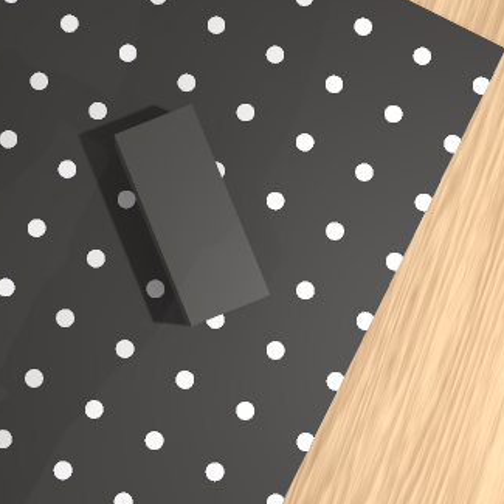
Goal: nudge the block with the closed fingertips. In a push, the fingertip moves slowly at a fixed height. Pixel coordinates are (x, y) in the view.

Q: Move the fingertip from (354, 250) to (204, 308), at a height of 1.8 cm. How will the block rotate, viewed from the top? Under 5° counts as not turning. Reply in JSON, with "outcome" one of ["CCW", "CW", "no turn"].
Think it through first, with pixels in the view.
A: In the view, it goes mostly left.
The center of mass is at (189, 217).
The push's line passes below the center of mass.
Pushing left, below the center of mass, turns it clockwise.
Answer: {"outcome": "CW"}
